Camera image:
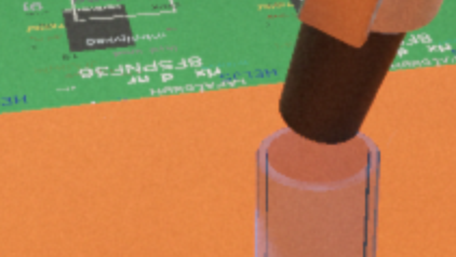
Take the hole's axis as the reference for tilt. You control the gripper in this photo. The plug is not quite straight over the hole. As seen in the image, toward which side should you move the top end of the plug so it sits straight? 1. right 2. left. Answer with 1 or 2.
2

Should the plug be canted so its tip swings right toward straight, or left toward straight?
Right

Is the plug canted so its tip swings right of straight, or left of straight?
Left

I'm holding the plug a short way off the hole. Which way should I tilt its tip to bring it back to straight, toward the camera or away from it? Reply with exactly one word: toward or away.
toward

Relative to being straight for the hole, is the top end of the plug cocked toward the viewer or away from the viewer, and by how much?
Toward the viewer, 11.2°
